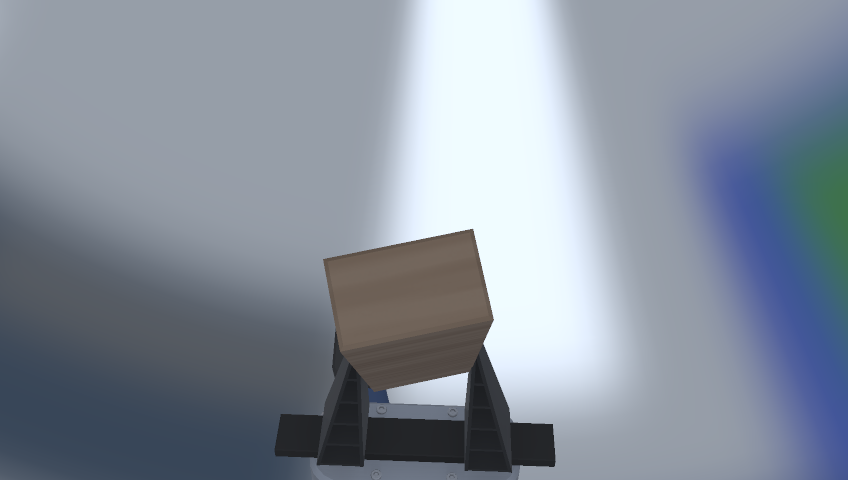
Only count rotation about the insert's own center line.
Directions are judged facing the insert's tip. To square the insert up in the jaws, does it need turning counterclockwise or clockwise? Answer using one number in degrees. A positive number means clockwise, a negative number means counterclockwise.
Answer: 14

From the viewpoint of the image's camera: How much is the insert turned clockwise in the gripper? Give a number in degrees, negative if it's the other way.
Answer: -14

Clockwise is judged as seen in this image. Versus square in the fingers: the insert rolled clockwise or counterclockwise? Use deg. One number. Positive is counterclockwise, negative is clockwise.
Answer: 14

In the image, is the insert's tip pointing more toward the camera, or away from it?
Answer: Toward

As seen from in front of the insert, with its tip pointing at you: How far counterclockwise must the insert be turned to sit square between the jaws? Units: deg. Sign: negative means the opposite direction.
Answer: -14
